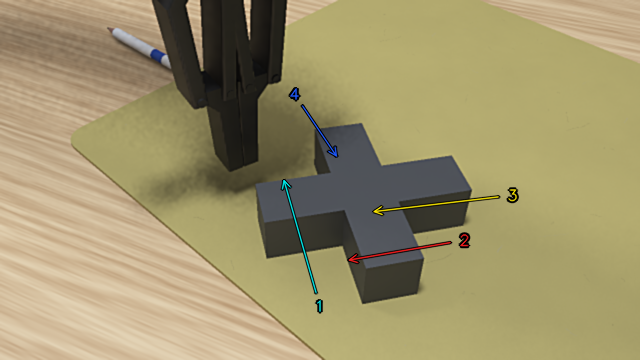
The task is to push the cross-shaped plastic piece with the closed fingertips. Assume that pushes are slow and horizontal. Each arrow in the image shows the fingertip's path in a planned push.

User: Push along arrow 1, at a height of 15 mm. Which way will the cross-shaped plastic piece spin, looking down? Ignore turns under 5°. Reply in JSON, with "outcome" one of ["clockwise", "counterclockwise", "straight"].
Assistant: {"outcome": "clockwise"}
